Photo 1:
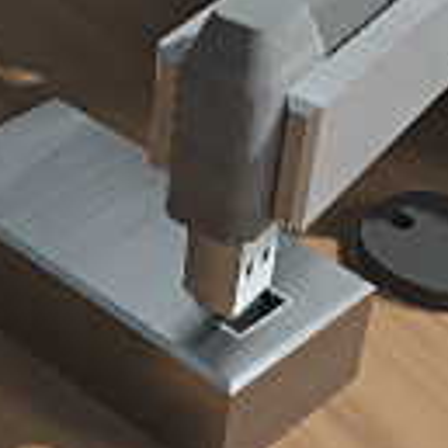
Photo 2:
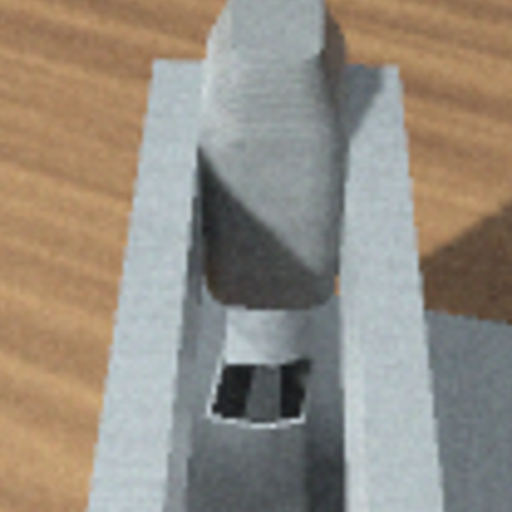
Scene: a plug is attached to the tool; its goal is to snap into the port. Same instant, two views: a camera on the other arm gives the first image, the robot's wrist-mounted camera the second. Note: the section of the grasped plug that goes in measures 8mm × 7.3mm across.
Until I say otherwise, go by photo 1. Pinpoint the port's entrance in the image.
(237, 301)

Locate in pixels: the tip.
(223, 289)

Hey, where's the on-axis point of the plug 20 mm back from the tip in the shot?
(242, 139)

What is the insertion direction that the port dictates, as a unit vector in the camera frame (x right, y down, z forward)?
[-0.07, 0.72, 0.69]

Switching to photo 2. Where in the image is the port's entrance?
(263, 380)

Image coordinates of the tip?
(270, 327)

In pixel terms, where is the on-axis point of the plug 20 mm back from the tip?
(273, 172)

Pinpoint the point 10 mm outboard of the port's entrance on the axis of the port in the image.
(264, 310)

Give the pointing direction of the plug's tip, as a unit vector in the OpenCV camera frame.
[-0.01, 0.80, 0.60]

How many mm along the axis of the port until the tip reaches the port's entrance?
3.5 mm

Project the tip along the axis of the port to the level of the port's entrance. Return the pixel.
(269, 351)

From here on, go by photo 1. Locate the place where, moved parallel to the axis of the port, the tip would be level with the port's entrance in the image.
(220, 313)

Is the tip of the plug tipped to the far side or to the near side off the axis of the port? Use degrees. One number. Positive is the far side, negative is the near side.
0

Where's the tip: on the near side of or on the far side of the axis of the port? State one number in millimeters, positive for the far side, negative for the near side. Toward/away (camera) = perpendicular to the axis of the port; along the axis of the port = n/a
-2.5

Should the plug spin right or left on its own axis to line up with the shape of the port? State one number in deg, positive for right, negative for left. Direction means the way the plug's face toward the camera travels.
-10

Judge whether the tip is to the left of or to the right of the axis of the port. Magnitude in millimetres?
1.7 mm left

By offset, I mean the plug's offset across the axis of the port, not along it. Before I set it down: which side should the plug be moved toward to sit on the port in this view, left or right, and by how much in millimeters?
Right, 1.7 millimeters
